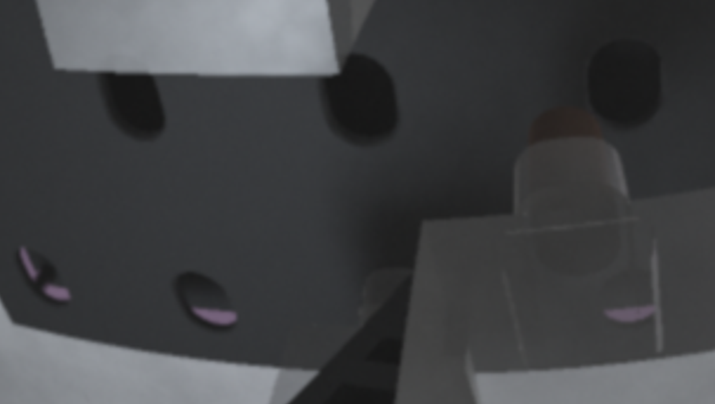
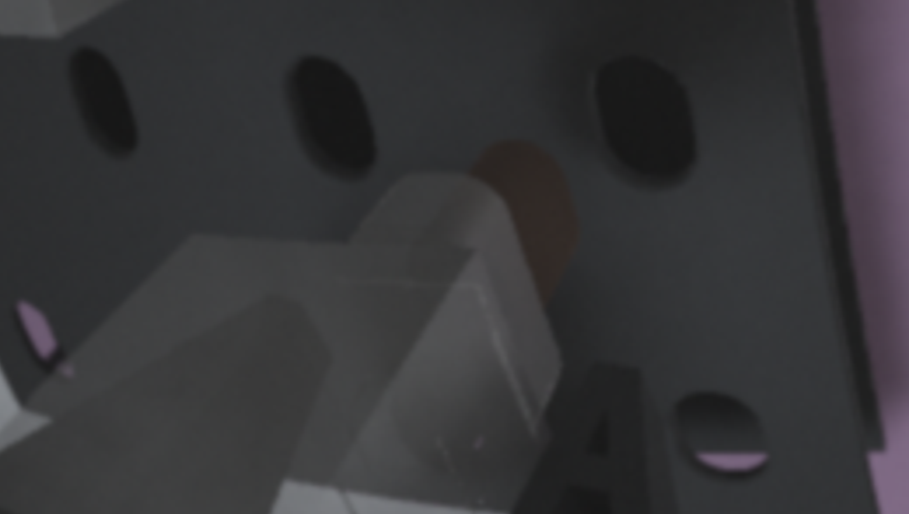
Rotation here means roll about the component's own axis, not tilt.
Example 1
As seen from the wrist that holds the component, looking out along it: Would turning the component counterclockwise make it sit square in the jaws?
No
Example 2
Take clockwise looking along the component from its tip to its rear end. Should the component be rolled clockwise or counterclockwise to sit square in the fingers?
Counterclockwise
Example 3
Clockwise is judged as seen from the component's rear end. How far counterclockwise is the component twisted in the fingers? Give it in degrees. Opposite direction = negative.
+5
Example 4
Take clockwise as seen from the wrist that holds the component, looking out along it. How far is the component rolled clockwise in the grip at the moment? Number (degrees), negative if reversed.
-5
